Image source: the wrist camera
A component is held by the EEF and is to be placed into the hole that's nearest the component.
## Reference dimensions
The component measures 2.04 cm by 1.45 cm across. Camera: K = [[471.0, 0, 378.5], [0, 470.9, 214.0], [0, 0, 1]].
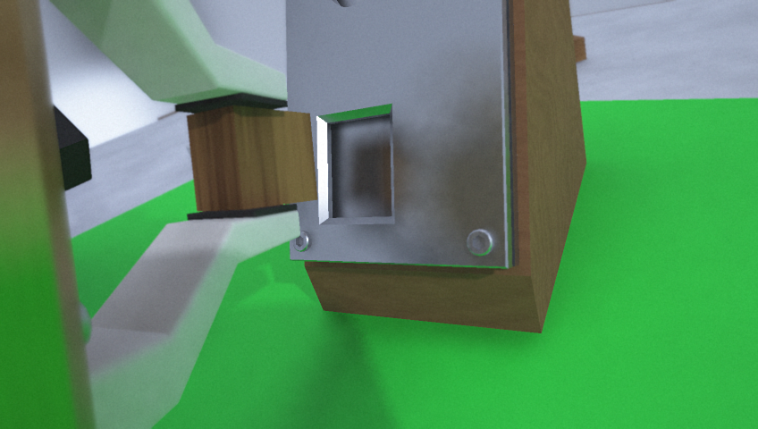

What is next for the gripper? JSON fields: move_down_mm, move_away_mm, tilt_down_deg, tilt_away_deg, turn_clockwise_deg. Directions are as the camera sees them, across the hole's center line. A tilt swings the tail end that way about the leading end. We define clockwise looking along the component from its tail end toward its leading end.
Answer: {"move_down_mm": -0.4, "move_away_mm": -11.2, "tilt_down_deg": -7, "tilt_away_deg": 0, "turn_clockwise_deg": 0}
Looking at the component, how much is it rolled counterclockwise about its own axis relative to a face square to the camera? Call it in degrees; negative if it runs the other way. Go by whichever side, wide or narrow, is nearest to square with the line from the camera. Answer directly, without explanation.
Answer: 4
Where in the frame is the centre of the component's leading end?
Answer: [291, 159]
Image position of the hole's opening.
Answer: [353, 167]
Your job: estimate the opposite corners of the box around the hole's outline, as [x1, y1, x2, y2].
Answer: [322, 111, 388, 218]
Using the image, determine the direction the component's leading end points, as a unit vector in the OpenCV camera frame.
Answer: [0.53, -0.11, 0.84]
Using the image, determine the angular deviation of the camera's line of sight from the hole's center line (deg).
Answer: 35
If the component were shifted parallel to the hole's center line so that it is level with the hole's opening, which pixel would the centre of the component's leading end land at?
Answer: [319, 163]
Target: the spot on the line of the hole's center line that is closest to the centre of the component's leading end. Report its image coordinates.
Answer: [327, 163]
